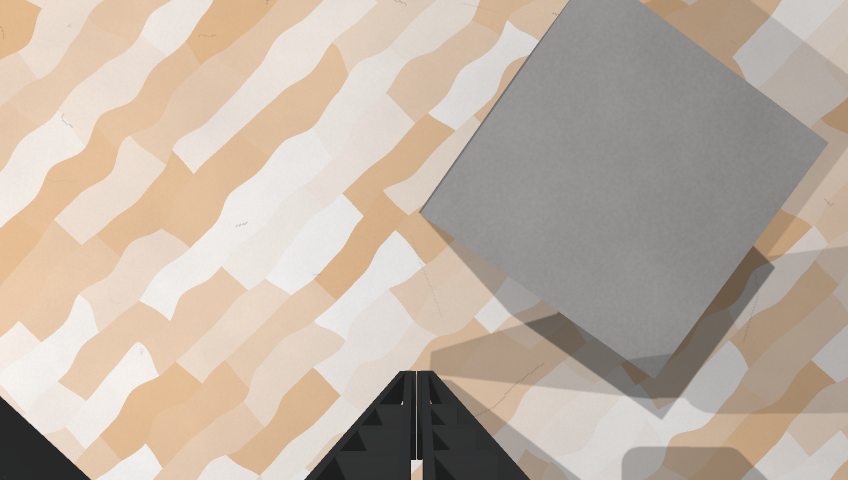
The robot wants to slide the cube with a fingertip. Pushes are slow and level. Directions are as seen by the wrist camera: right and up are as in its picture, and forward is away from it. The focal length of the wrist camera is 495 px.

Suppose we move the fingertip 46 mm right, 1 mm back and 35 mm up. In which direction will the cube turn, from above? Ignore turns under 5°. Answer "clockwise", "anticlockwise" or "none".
anticlockwise

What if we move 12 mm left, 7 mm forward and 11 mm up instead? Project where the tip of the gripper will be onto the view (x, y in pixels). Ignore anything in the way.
[381, 345]

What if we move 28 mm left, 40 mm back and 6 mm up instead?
[299, 405]

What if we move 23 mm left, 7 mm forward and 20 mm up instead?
[348, 317]
